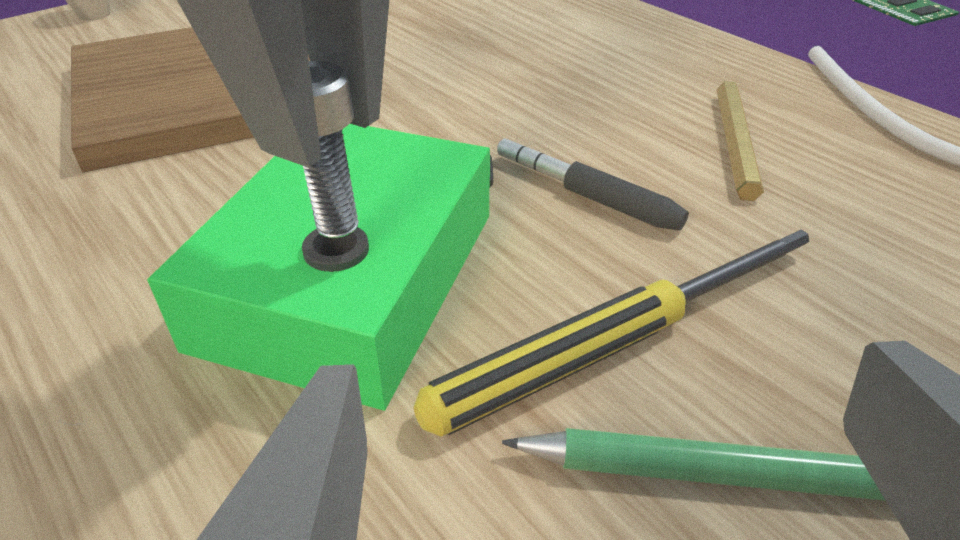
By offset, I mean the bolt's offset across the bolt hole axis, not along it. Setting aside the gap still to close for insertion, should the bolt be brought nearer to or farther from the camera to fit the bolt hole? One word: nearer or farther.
farther

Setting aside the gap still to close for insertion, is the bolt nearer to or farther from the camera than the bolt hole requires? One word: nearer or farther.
nearer

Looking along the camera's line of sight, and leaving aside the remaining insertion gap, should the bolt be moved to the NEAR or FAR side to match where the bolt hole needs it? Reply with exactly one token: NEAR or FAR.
FAR

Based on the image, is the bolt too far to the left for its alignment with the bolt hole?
No

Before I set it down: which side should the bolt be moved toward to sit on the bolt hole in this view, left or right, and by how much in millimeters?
Left, 1 millimeter
